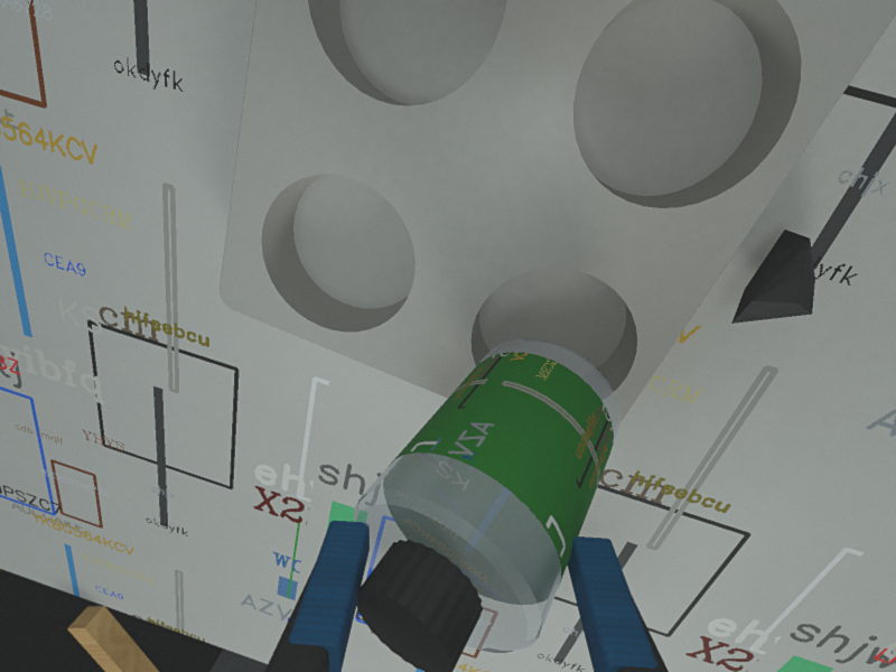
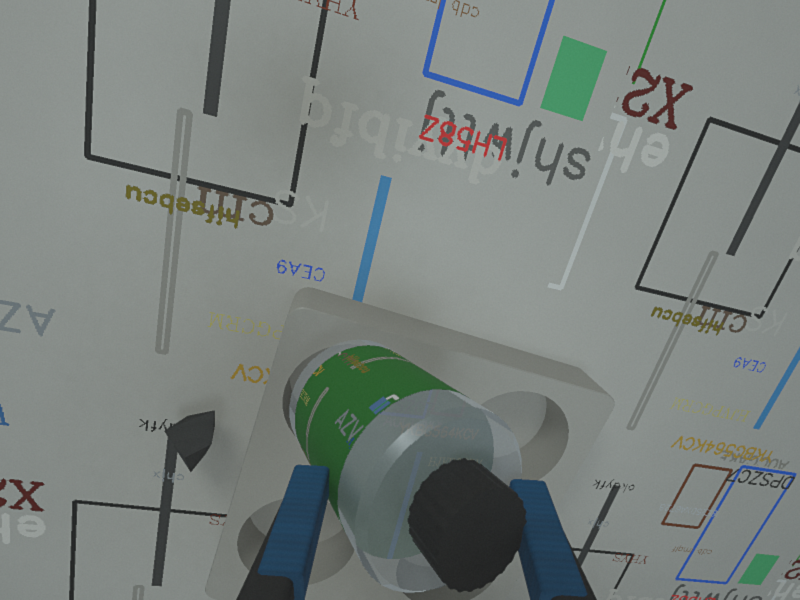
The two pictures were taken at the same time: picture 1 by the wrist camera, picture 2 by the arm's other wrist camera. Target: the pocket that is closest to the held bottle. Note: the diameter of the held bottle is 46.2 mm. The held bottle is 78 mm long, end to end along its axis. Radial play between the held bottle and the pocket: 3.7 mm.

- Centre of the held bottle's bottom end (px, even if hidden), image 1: x=545, y=400
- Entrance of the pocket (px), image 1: x=551, y=346
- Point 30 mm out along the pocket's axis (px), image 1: x=553, y=394
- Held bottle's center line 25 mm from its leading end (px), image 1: x=512, y=452
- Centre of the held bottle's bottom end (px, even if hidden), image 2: x=351, y=399
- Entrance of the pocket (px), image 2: x=349, y=403
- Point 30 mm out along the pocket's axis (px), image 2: x=349, y=451
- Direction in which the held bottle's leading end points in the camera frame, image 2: [-0.45, -0.16, 0.88]
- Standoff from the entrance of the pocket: 15 mm
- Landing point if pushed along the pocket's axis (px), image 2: x=350, y=378
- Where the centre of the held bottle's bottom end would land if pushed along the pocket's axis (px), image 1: x=545, y=376

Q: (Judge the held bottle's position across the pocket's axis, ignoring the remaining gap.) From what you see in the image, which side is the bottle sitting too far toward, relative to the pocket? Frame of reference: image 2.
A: The right

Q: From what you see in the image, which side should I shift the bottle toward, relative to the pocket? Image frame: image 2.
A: The left

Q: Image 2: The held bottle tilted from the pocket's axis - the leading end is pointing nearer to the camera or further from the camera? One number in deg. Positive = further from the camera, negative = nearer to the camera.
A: 8.2

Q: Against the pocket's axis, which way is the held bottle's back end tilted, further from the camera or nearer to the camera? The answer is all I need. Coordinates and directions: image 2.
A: Nearer

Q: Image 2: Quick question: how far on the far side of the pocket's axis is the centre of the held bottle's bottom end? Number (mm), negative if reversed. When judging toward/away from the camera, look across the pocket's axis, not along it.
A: -11

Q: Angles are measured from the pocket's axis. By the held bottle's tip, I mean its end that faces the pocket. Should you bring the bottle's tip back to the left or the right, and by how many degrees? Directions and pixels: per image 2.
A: The right, 19.8°
